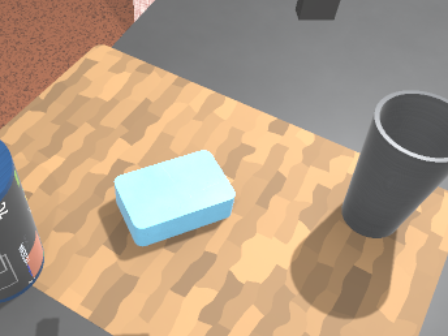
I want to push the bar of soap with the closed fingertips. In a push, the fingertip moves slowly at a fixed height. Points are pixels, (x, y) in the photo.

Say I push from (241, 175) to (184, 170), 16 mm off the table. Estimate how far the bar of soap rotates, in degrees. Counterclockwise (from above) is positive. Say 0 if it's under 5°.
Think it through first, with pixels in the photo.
In the photo, it goes mostly left.
The center of mass is at (173, 196).
The push's line passes above the center of mass.
Pushing left, above the center of mass, turns it counterclockwise.
Answer: 25
